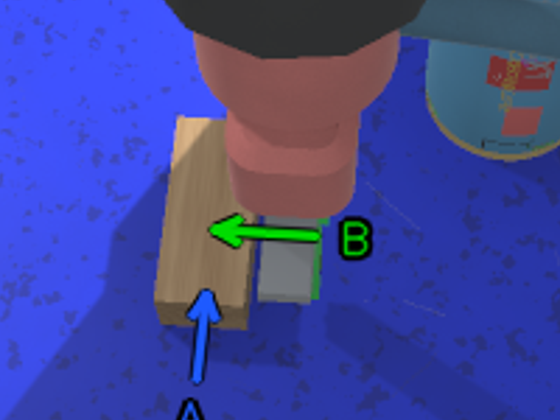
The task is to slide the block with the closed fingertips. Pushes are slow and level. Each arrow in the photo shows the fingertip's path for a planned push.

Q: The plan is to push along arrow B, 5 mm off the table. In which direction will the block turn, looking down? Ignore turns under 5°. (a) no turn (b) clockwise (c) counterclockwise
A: a
